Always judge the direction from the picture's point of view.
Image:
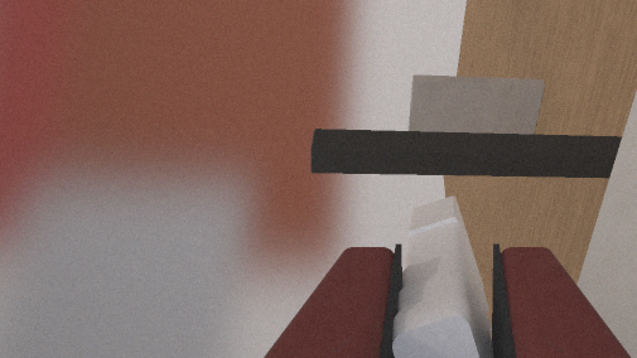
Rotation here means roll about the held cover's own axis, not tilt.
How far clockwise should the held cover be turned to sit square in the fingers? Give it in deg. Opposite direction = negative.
18

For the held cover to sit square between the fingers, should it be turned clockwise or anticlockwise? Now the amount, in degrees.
clockwise, 18°
